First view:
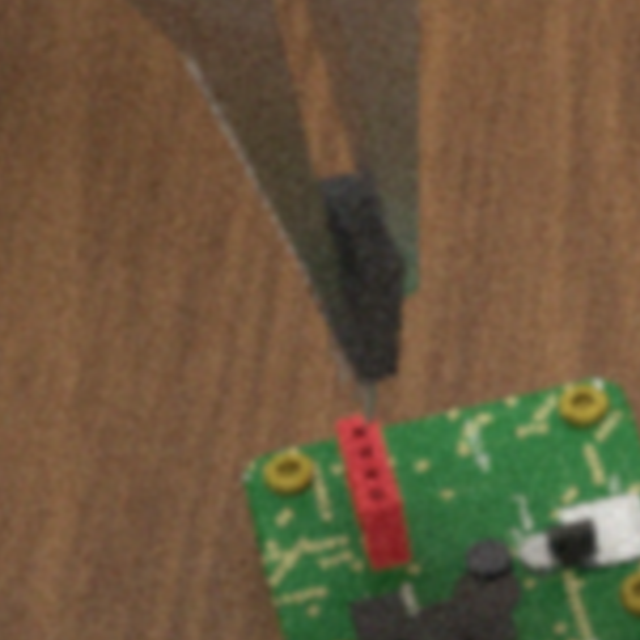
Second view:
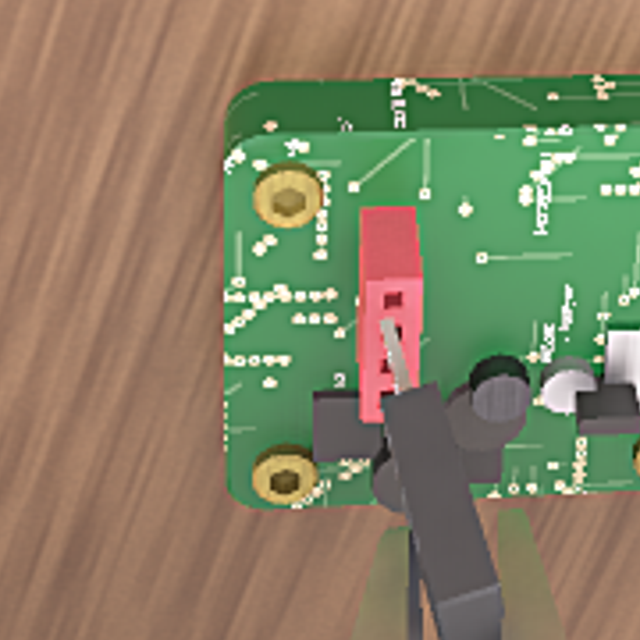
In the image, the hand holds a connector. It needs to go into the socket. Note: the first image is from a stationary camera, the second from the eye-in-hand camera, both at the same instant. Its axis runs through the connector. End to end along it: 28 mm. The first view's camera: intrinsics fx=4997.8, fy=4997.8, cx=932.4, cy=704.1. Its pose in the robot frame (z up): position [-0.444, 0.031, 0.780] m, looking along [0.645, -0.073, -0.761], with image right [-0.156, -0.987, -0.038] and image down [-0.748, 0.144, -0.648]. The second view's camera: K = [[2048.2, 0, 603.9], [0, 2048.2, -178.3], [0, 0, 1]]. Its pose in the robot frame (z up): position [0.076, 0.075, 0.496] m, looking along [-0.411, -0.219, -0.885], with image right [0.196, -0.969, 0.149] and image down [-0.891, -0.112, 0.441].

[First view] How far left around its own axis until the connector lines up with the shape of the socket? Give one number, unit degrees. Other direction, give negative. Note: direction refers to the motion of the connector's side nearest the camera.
+11

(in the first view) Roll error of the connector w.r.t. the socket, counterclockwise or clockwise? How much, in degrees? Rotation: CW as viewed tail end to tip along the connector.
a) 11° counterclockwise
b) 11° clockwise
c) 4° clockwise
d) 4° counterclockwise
a

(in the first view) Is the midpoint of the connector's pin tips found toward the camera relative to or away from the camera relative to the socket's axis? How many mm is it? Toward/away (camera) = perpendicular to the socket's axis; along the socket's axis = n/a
4.7 mm away

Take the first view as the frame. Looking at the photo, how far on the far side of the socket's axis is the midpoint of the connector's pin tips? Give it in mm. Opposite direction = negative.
+4.7

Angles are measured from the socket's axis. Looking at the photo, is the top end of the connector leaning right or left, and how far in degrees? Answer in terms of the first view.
Right, 9°

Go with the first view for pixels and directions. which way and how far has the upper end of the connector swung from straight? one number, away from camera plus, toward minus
-4°

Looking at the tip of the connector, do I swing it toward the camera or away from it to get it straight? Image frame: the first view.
Toward
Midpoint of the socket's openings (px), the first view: [368, 462]
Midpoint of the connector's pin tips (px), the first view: [350, 389]
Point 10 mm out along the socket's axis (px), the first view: [357, 402]
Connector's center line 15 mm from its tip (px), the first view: [355, 301]
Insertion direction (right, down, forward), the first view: [0.04, 0.65, 0.76]
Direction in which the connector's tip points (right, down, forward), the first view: [-0.13, 0.62, 0.78]
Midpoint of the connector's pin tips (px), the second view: [396, 368]
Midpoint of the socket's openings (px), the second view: [391, 351]
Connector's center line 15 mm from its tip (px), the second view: [439, 514]
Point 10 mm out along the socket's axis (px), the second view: [398, 434]
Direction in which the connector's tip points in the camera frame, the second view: [-0.29, -0.50, 0.81]
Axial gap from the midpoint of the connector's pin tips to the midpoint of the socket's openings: 7.6 mm
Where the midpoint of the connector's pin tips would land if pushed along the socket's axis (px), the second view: [391, 307]
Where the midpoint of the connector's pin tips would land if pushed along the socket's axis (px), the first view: [358, 434]

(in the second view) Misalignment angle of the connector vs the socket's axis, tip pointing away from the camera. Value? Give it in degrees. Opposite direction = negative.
-5
